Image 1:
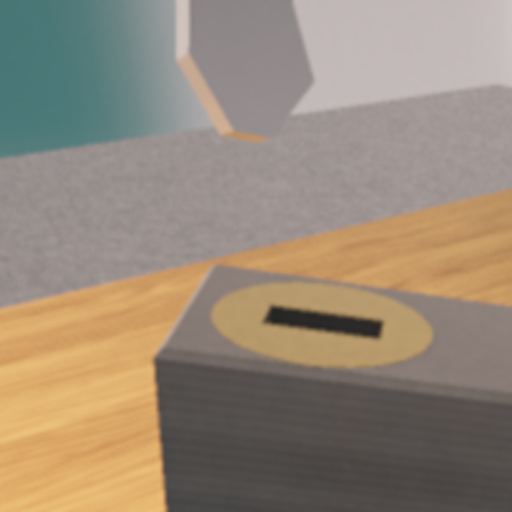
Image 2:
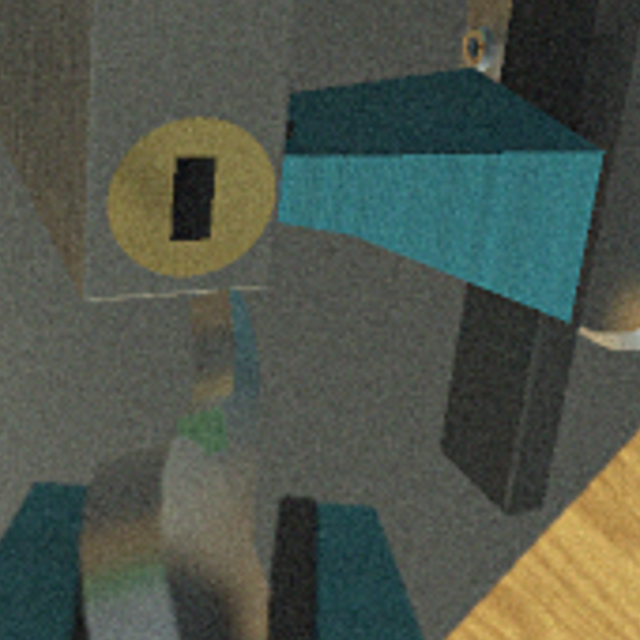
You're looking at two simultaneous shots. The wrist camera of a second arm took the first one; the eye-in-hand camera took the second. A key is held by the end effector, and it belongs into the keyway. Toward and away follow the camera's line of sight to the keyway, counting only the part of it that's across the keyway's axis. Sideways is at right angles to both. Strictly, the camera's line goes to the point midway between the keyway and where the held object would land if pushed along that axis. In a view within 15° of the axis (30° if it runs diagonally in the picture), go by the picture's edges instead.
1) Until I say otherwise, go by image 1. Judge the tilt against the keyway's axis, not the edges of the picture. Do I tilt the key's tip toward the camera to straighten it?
No.
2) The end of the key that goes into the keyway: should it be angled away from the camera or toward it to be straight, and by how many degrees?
Away from the camera, 19°
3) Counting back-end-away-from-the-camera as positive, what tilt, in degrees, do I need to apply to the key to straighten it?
-19 degrees
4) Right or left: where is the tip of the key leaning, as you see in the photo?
left
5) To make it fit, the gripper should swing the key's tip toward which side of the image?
Right
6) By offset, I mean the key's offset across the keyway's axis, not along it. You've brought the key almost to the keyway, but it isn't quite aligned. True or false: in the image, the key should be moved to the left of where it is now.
False
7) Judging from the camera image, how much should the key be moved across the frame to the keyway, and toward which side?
4 mm toward the right
